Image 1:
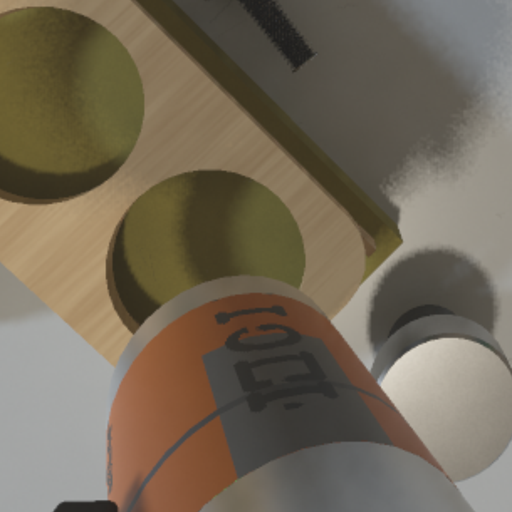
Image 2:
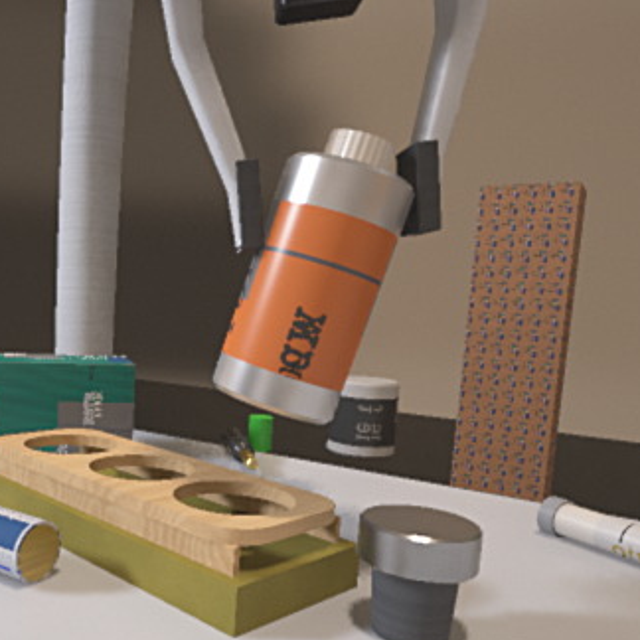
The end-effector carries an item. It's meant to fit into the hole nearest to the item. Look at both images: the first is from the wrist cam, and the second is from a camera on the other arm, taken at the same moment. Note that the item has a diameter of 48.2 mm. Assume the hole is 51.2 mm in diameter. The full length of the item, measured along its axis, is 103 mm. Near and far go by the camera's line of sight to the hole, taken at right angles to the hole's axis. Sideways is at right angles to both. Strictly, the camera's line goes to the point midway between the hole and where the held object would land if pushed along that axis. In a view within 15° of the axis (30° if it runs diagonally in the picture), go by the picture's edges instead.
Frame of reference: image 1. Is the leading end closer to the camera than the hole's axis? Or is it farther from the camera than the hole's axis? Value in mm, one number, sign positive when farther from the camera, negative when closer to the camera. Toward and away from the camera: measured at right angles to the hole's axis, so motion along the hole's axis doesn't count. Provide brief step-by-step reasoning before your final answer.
Image 1: leading end at [229, 385], hole at [207, 265]
Image 2: leading end at [269, 403], hole at [233, 496]
Let g be the gap along the axis, d the offset away from image 1's camera, and s the offset to the right in image 1
s ≈ 14.9 mm
In image 1 it looks 20.0 mm out along the axis: 0.32 g + 0.94 d - 0.1 s = 20.0
In image 2 it looks 37.1 mm out along the axis: 0.96 g - 0.26 d - 0.08 s = 37.1
Solving: g = 42.2 mm, d = 8.5 mm
=> 8.5
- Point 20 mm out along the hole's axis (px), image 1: [194, 291]
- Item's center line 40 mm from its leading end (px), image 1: [265, 489]
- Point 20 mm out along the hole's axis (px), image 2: [236, 449]
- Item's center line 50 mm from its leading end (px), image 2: [313, 280]
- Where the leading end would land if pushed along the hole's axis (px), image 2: [263, 507]
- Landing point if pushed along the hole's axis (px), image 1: [249, 312]
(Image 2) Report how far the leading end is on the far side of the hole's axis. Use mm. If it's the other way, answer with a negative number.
-11.9
